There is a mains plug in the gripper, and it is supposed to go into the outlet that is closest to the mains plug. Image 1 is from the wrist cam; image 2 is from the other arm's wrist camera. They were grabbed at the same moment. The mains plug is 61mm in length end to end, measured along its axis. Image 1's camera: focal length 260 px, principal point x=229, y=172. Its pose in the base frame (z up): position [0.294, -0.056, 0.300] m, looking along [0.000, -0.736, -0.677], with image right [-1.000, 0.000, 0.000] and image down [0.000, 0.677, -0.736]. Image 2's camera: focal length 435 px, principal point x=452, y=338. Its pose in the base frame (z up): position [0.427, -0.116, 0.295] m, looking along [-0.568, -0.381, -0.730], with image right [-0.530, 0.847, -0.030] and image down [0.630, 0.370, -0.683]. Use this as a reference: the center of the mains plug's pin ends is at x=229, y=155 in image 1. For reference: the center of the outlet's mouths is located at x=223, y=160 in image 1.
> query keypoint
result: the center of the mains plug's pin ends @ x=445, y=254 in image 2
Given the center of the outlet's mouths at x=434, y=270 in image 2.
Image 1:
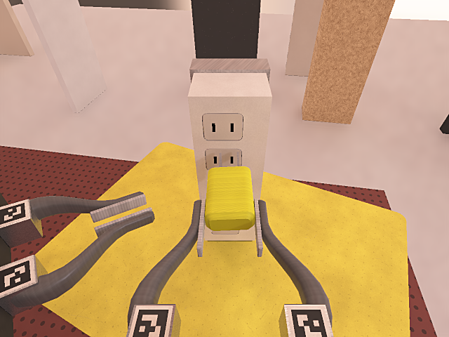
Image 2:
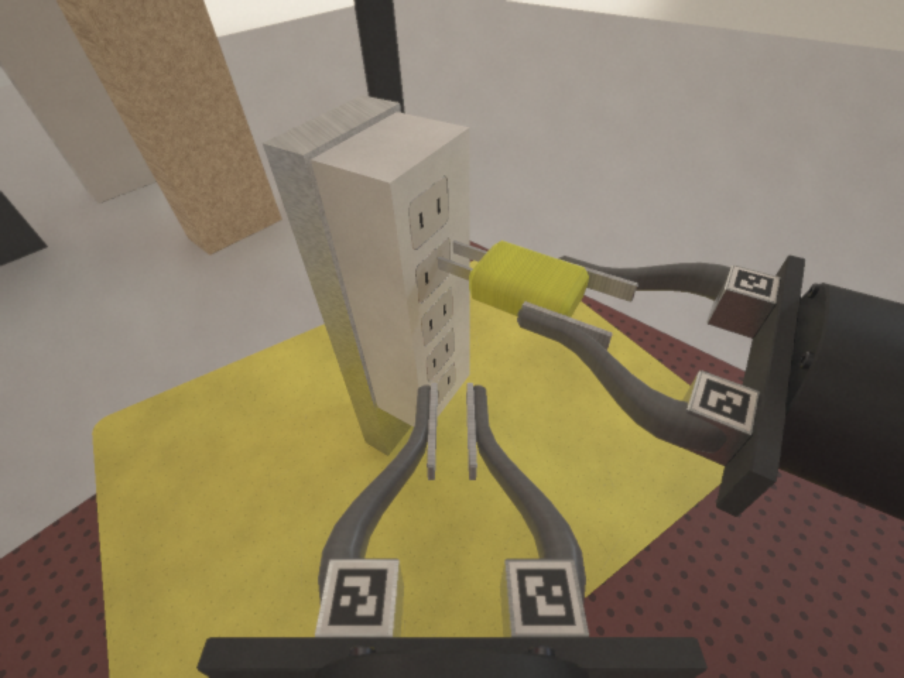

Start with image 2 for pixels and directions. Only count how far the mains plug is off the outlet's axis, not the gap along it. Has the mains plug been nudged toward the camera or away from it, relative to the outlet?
Toward it

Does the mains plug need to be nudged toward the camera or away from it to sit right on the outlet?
Away from it

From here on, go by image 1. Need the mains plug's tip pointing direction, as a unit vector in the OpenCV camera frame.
[-0.01, -0.69, 0.72]

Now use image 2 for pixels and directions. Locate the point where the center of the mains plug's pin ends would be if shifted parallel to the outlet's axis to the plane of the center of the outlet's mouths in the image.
x=438, y=251

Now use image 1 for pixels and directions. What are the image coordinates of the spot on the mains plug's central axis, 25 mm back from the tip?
x=229, y=179

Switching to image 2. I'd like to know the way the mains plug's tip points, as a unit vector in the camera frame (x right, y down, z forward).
[-0.85, -0.38, 0.36]

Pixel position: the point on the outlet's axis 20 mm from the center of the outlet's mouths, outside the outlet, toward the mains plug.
x=472, y=284

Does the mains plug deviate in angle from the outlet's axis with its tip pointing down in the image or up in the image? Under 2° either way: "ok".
ok

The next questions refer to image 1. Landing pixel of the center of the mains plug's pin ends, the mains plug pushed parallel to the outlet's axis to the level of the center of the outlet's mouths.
x=229, y=152

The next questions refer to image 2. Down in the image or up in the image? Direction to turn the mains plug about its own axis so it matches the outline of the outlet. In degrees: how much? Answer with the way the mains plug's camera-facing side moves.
Up, 3°

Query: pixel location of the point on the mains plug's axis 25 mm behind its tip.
x=495, y=272

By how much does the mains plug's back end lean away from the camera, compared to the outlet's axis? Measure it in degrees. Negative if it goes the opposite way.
1

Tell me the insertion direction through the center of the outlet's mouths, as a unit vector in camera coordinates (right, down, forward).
[-0.85, -0.37, 0.38]

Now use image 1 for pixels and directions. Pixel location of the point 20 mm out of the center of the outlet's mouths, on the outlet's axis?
x=223, y=178
